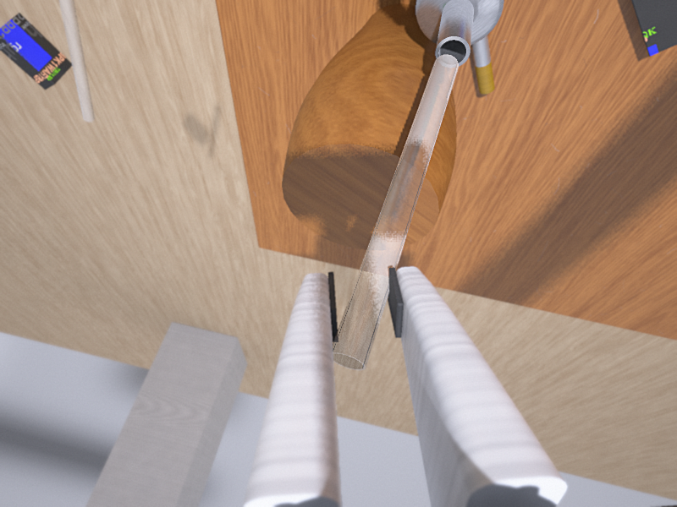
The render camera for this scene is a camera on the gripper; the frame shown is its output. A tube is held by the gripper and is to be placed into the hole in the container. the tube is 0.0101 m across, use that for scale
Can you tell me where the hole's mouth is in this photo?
[452, 52]
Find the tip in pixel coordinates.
[446, 65]
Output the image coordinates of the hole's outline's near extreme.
[454, 39]
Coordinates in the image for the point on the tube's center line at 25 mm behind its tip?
[433, 102]
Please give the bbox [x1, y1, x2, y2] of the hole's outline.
[438, 39, 466, 64]
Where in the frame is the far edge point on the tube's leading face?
[444, 76]
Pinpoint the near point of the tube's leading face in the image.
[447, 54]
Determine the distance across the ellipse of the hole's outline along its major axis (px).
28 px
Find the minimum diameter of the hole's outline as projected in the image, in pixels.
24 px
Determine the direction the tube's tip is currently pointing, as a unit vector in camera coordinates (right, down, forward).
[0.32, -0.80, 0.51]
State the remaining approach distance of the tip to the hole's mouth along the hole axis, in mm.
5 mm
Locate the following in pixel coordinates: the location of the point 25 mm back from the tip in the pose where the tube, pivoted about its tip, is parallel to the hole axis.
[440, 103]
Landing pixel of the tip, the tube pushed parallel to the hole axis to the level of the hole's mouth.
[447, 59]
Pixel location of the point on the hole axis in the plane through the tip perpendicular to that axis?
[451, 58]
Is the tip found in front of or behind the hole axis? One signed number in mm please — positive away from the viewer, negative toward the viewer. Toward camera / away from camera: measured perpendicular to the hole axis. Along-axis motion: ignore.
+3
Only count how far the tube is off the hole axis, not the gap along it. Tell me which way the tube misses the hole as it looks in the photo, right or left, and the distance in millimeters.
Left, 2 millimeters
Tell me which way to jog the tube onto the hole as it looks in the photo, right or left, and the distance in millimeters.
Right, 2 millimeters
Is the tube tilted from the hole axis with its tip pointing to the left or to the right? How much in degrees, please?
right, 6 degrees
